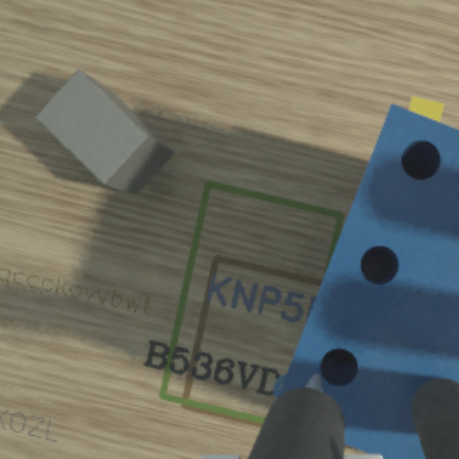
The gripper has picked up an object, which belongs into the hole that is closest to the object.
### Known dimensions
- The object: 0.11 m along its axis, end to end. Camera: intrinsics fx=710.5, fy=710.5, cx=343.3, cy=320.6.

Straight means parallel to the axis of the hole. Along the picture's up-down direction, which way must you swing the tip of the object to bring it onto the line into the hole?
Downward
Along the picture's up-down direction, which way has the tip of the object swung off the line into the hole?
Upward
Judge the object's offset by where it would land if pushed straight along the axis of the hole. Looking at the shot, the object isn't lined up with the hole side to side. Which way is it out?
Left
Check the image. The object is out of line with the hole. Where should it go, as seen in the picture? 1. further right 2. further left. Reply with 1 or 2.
1
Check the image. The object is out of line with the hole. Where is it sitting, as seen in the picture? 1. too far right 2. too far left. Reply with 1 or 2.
2
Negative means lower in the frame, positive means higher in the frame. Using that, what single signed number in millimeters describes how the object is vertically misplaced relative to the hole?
-2.2 mm
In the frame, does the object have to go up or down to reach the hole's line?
It has to go up in the frame.
